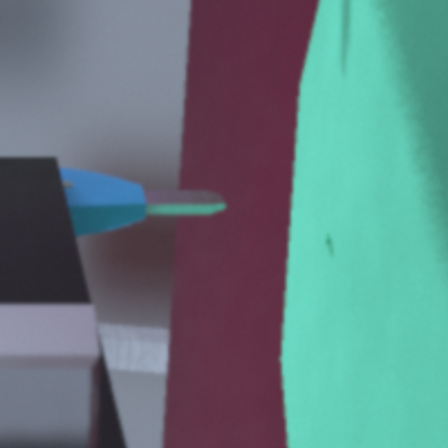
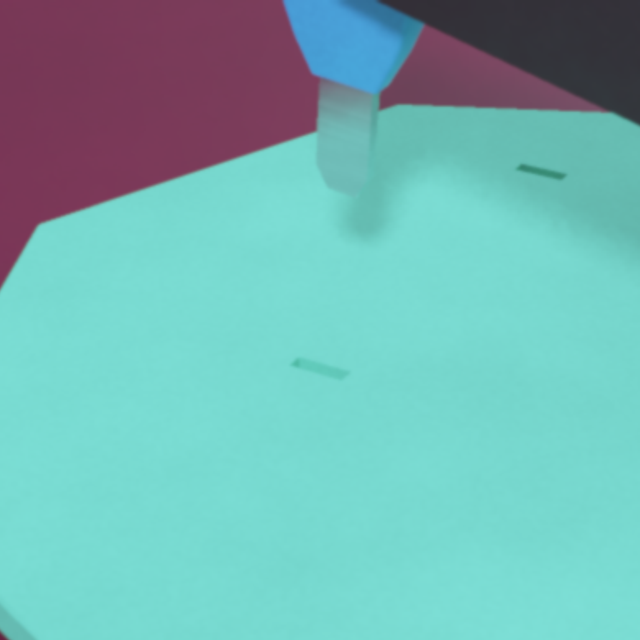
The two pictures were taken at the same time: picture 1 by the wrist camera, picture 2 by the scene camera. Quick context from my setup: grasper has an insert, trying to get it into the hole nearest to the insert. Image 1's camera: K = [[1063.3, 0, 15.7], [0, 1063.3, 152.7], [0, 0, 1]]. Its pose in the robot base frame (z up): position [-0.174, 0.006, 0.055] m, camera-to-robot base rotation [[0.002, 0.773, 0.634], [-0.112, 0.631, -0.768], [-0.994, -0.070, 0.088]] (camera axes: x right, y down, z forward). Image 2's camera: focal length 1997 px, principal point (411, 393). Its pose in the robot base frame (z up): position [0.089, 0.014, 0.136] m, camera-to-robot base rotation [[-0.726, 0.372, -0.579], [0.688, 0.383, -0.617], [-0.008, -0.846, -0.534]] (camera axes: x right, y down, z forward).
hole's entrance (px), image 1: (330, 245)
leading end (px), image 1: (223, 201)
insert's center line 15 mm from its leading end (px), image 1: (140, 201)
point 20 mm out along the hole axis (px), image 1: (218, 237)
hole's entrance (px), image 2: (320, 368)
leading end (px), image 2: (343, 191)
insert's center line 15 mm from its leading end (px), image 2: (350, 73)
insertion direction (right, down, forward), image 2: [0.01, 0.85, 0.53]
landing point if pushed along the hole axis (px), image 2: (348, 340)
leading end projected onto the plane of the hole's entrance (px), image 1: (335, 209)

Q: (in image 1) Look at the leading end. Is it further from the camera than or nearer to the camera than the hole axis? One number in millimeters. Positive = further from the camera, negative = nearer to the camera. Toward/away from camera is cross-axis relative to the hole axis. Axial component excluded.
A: -3

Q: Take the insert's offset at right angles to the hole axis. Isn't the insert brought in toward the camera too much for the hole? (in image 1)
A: Yes

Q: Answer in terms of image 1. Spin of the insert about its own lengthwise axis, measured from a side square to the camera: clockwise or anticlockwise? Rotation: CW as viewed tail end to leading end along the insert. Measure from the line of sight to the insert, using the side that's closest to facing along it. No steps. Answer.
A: clockwise

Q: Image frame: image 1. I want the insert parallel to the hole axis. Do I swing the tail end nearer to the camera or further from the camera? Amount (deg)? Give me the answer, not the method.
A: 5 degrees further

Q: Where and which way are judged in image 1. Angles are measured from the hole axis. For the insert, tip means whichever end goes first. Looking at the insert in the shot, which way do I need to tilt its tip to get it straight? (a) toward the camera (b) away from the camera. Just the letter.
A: a

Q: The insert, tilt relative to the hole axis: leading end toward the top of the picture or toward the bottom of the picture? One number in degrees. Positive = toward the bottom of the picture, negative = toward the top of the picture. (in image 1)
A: -4

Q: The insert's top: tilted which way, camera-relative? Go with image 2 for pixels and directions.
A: Toward the camera.

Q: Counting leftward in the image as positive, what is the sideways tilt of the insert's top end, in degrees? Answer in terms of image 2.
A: -4°

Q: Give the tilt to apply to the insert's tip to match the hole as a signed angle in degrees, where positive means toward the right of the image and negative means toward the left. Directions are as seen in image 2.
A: +4°
